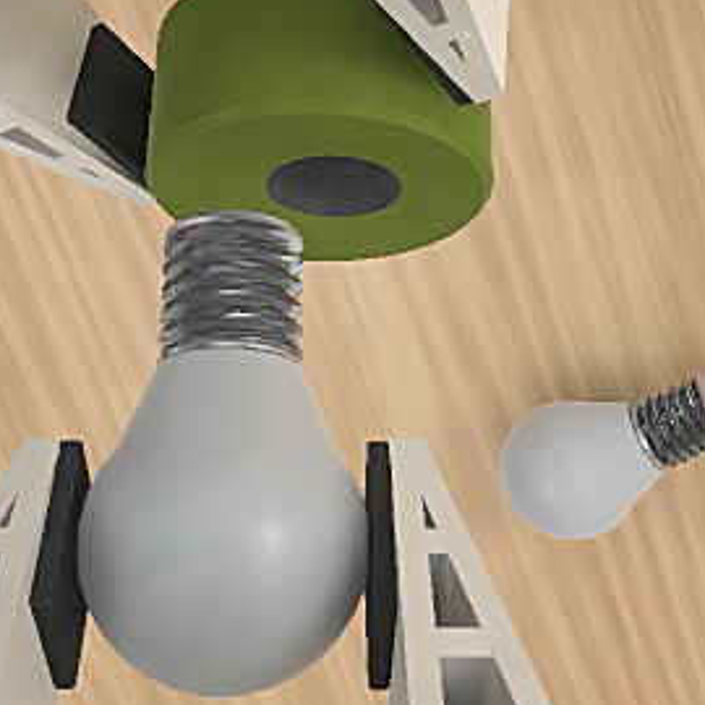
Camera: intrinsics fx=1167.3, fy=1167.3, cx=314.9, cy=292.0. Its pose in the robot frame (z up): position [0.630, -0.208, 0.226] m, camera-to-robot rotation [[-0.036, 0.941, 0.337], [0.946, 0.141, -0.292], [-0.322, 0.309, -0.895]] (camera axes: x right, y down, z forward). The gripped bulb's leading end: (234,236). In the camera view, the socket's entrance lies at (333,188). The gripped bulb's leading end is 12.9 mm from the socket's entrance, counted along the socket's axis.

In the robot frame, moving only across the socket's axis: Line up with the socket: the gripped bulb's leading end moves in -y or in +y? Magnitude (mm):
+y, 9 mm
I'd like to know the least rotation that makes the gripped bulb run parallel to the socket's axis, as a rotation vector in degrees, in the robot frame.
[1, 0, -1]
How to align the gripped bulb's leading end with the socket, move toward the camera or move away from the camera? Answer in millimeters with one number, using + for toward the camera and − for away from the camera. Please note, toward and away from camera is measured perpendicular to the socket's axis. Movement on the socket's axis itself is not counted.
-12
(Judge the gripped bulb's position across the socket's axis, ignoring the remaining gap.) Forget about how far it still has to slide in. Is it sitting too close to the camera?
Yes
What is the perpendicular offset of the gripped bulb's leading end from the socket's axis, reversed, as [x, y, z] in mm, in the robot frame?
[7.8, 8.5, -12.3]
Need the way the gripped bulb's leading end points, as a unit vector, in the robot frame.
[-0.75, -0.24, -0.62]
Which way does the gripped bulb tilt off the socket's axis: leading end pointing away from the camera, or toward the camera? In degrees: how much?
Away, 0.1°
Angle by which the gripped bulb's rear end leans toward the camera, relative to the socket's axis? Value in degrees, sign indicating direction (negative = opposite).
+0.1
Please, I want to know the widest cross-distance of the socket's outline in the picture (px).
136 px
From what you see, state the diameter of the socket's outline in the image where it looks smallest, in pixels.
61 px
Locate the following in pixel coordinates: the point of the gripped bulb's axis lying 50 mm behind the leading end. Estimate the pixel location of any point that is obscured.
(221,675)
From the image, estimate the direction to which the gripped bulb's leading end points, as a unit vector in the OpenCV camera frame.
[0.00, -0.93, 0.37]
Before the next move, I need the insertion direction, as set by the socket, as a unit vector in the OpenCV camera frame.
[0.03, -0.93, 0.37]
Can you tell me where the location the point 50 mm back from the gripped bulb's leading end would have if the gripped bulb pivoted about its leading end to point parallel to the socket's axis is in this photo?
(207,675)
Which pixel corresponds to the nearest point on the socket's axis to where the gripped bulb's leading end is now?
(330,277)
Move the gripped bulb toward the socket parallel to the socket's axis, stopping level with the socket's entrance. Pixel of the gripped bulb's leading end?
(240,141)
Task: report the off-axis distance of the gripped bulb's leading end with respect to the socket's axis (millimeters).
17 mm
